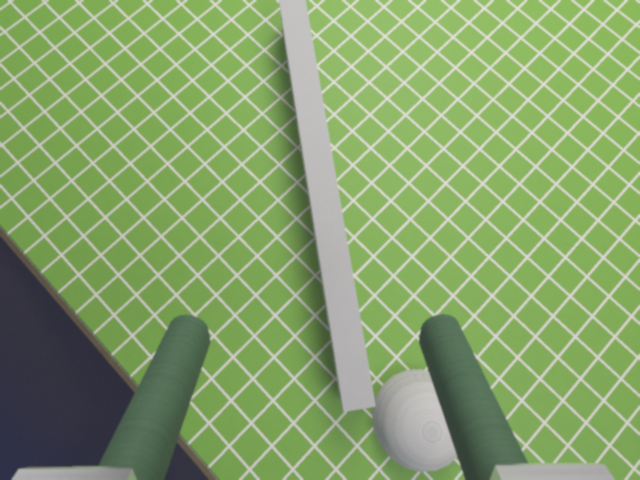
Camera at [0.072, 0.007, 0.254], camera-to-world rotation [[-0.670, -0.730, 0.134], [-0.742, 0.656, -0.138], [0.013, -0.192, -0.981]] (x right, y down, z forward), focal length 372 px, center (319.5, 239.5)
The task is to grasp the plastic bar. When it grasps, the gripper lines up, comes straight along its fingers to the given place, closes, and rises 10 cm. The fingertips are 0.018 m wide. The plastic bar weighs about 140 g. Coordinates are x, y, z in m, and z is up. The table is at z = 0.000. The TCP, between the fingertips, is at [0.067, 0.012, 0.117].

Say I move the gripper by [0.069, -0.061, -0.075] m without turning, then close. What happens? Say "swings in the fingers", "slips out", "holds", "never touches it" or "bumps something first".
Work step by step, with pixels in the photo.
Open fingertips: [251, 168] and [375, 169]
Their height above the table: 0.042 m
Way in: clear.
Between the pads: nothing. They close 0.006 m short of it.
Answer: never touches it
